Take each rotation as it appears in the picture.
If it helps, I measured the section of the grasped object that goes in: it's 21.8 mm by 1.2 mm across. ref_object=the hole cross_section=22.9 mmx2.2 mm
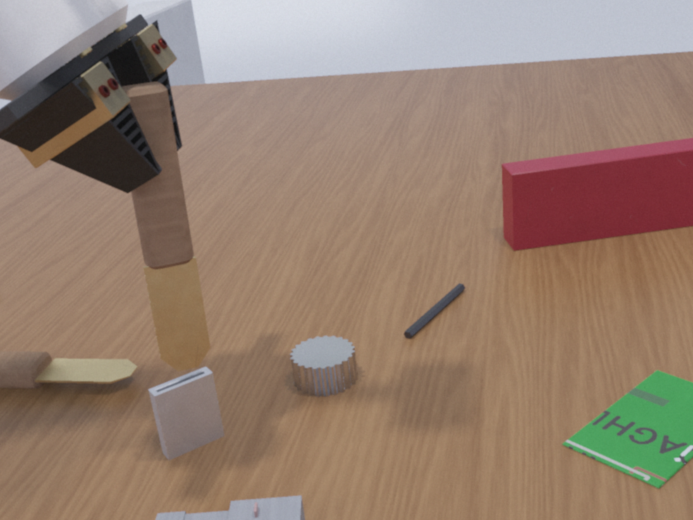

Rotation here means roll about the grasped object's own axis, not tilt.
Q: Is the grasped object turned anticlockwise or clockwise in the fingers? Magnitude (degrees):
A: 27.9 degrees anticlockwise
